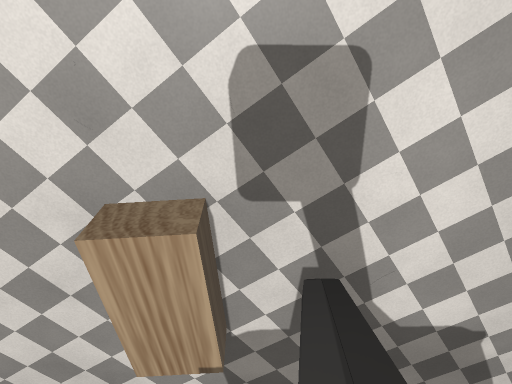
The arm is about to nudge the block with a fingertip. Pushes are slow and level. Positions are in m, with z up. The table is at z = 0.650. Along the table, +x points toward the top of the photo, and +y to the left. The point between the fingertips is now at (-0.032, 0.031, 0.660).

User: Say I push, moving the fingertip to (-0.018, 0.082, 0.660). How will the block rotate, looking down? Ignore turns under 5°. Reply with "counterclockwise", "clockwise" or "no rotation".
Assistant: counterclockwise

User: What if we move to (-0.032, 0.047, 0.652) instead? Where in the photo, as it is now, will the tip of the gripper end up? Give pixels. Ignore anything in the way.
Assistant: (274, 270)
